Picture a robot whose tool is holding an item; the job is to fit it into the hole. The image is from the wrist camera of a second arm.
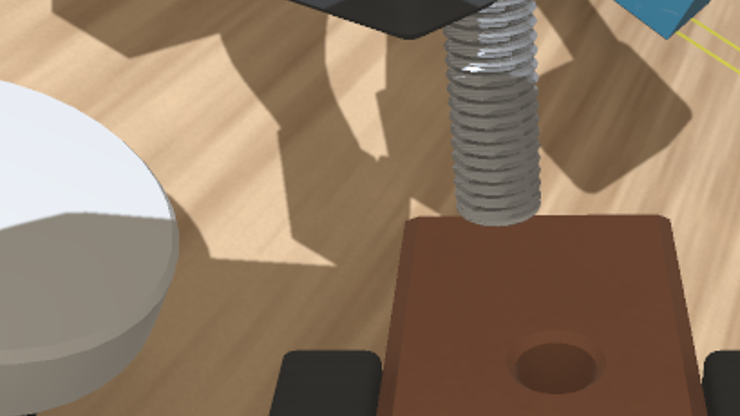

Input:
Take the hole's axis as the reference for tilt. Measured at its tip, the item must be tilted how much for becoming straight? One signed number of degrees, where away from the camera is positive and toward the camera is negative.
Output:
+3°

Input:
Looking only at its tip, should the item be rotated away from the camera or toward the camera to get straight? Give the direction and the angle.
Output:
Away from the camera, 3°

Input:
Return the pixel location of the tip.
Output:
(498, 206)

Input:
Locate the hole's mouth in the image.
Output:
(555, 361)

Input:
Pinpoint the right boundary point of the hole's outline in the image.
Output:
(597, 360)

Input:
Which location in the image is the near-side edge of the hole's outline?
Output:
(557, 388)

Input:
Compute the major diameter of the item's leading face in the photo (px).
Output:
84 px

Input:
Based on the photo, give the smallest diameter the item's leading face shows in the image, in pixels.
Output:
40 px

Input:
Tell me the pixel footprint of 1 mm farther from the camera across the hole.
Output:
8.4

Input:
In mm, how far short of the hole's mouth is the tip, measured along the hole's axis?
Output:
14 mm

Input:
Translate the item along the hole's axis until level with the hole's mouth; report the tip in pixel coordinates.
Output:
(503, 361)
